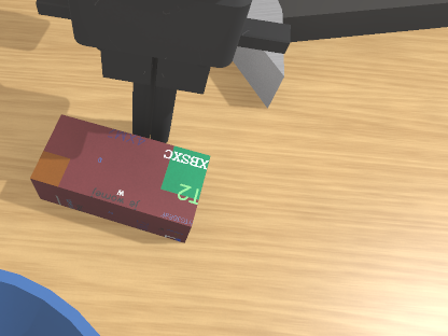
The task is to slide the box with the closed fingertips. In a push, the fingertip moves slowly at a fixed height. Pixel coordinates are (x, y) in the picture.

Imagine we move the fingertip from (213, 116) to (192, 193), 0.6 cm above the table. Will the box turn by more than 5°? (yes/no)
yes
